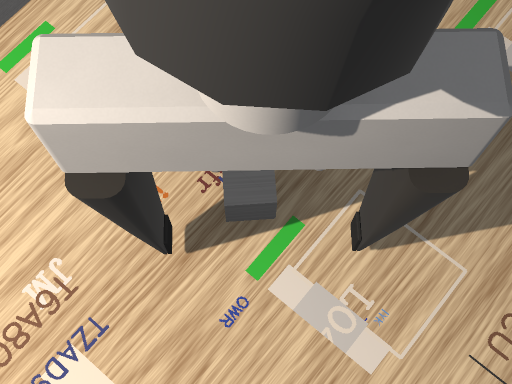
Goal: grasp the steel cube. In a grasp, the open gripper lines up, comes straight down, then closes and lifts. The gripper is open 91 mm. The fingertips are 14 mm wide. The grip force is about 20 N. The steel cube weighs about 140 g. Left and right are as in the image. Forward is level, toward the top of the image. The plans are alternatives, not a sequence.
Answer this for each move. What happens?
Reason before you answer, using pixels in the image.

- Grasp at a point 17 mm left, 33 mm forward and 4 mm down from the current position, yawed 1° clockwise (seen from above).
Open fingertips: (143, 181) and (314, 180)
Their height above the table: 9 mm
Way in: clear.
The fingers overlap it by 18 mm from their tips.
Width at the pads: 26 mm
Once gripped, the pads press on it head-on.
Weight: about 140 g
Center of mass: (249, 188), 8 mm horizontally from the middle of where it's gripped
The pads can hold that.
Answer: It's held firmly, and lifts cleanly.

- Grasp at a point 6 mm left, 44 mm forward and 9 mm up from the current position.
Open fingertips: (161, 154) and (337, 151)
Their height above the table: 21 mm
Way in: clear.
The fingers overlap it by 5 mm from their tips.
Width at the pads: 25 mm
Once gripped, the pads press on it head-on.
Weight: about 140 g
Center of mass: (249, 188), 12 mm horizontally from the middle of where it's gripped
The pads can hold that.
Answer: It's held firmly, and lifts cleanly.

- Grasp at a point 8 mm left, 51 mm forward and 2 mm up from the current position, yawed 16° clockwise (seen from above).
Open fingertips: (164, 125) and (329, 166)
Their height above the table: 14 mm
Way in: clear.
The fingers overlap it by 12 mm from their tips.
They only catch its edge, so the first finger pushes it aside.
Answer: A finger catches its edge, and pushes it aside.
